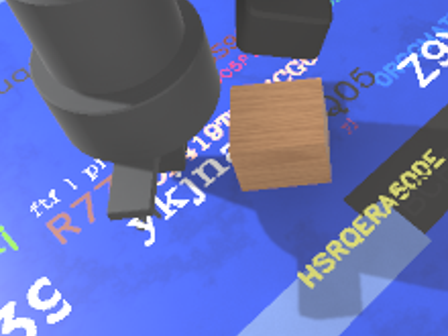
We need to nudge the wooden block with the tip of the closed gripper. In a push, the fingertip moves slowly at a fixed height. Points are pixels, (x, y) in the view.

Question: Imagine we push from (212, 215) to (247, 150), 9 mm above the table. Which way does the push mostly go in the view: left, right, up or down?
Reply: up

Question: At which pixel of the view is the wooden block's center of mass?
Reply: (281, 134)

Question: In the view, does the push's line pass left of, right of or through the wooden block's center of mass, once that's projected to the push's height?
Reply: Left of it

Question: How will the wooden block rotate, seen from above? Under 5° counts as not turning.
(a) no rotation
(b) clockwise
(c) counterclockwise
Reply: b
